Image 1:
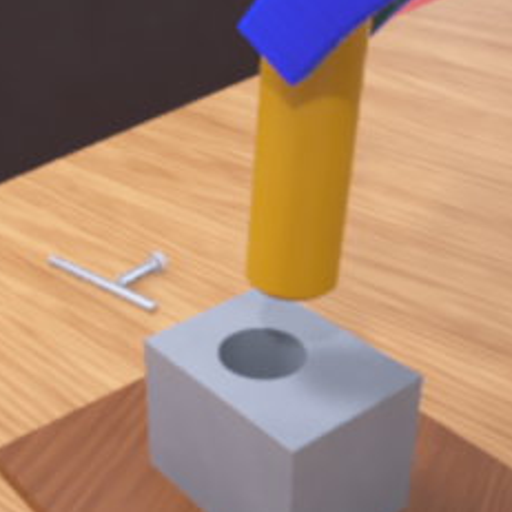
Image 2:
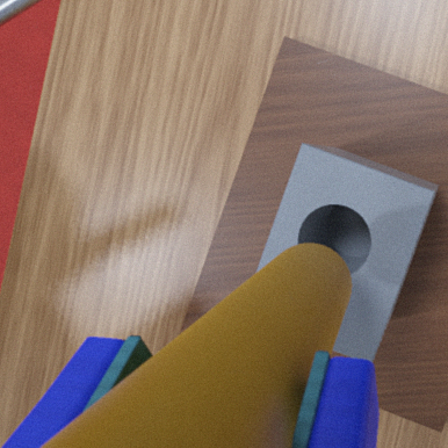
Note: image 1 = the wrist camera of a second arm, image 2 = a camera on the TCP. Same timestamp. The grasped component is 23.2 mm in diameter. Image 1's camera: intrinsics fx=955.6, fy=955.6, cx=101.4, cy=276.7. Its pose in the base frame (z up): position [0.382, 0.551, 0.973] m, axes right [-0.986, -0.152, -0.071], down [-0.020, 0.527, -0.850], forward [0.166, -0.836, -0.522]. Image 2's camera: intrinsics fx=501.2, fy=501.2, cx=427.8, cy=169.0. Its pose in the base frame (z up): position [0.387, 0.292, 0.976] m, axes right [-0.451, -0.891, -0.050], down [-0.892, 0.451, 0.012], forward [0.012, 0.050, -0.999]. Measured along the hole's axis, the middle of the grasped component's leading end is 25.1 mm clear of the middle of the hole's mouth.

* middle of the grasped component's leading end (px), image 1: [290, 283]
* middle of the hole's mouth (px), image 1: [262, 352]
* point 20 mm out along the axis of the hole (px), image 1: [263, 291]
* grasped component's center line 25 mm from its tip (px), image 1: [299, 191]
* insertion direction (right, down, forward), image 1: [0.07, 0.85, 0.52]
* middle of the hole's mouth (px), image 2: [334, 241]
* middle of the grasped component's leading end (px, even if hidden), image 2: [309, 284]
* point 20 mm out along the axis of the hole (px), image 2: [317, 252]
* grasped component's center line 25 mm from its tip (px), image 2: [290, 312]
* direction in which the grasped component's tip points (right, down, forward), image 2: [-0.06, -0.02, 1.00]
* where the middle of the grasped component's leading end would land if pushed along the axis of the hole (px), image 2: [332, 265]
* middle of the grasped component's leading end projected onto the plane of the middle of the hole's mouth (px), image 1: [287, 363]

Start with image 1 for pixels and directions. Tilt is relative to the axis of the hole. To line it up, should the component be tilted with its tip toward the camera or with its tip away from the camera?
Tilt it 5° with its tip away from the camera.

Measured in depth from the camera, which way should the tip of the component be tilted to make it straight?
Away from the camera

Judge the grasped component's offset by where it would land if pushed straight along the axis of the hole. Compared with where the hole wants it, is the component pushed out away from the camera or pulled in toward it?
Pulled in
